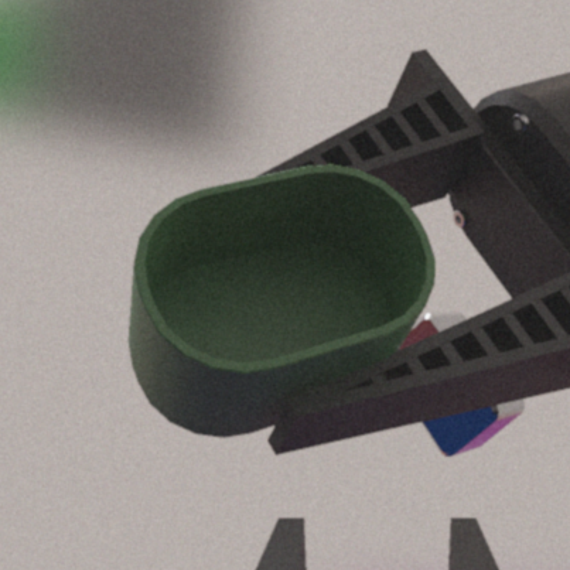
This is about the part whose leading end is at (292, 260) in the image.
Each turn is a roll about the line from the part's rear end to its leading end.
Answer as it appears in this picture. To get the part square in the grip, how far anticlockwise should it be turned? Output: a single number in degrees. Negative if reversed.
8
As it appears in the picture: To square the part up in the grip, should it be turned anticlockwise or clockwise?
Anticlockwise
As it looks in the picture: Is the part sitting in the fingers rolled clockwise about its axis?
Yes
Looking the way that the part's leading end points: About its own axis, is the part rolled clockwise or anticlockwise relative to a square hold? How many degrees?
8° anticlockwise
